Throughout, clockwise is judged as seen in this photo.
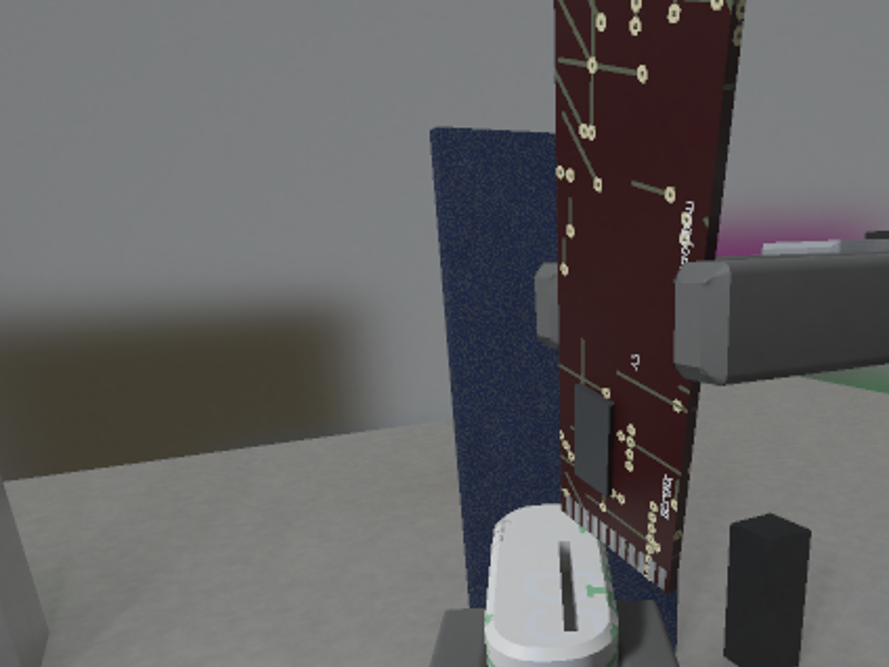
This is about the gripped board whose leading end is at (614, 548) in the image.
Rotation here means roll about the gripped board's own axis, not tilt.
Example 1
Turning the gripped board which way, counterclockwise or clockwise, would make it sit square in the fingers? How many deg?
10° clockwise
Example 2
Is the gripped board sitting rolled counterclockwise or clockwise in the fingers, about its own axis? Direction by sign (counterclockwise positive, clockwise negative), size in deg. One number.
10
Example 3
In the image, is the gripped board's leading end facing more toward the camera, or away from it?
away
